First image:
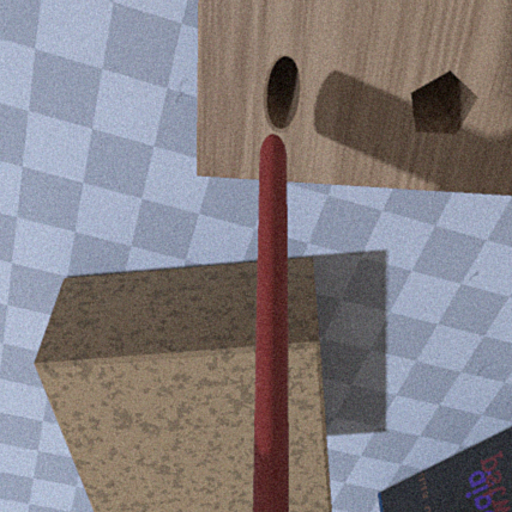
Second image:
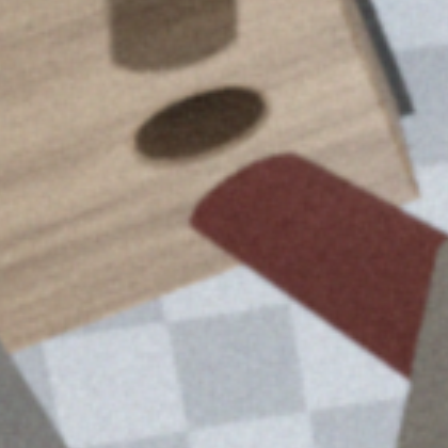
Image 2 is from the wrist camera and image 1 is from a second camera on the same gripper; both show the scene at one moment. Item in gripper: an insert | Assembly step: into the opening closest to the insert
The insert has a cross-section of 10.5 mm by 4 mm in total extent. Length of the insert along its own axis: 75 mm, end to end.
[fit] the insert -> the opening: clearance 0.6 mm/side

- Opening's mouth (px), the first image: [283, 94]
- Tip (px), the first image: [273, 161]
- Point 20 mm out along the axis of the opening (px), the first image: [285, 152]
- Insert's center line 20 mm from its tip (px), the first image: [272, 274]
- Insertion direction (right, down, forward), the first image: [0.00, -0.65, 0.76]
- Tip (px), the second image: [247, 192]
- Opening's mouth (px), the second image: [199, 125]
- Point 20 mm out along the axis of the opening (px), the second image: [200, 209]
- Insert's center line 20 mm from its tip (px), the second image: [339, 248]
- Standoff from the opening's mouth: 16.2 mm
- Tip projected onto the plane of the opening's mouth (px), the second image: [243, 126]
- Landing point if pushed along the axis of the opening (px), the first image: [272, 114]
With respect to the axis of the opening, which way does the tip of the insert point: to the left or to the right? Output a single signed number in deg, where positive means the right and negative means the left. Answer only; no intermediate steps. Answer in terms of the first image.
+1
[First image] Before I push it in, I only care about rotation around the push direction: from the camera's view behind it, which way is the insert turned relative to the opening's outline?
Counterclockwise
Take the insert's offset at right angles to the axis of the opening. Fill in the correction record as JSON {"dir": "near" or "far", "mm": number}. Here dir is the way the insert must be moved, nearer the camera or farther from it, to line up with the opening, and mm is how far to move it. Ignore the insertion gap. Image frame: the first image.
{"dir": "near", "mm": 3.2}
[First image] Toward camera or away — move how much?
3.2 mm toward the camera.
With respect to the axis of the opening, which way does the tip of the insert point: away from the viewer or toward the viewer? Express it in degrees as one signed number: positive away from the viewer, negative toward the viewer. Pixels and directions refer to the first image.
-19
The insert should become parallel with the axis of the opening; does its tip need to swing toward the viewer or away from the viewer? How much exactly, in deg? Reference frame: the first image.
19 degrees away
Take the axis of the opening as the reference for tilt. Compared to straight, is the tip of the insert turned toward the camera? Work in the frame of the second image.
No
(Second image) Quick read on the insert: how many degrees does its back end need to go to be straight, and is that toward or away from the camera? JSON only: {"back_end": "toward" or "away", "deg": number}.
{"back_end": "away", "deg": 8}
